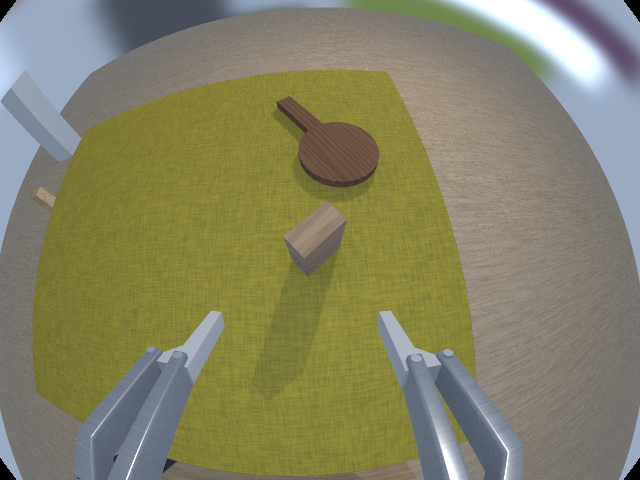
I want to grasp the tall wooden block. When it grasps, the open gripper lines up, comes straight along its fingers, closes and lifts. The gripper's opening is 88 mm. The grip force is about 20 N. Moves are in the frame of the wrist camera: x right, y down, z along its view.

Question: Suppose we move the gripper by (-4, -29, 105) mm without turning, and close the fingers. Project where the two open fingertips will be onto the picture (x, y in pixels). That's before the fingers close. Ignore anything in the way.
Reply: (259, 257) and (349, 256)

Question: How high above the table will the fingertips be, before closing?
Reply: 42 mm

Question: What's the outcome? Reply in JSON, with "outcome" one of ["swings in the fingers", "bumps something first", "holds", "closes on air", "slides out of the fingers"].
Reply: {"outcome": "slides out of the fingers"}

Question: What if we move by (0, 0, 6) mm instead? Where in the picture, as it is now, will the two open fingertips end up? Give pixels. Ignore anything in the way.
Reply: (227, 316) and (375, 316)

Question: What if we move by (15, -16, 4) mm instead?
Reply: (248, 293) and (402, 289)

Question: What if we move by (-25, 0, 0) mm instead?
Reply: (187, 315) and (334, 321)

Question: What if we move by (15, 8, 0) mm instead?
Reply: (248, 334) and (401, 331)
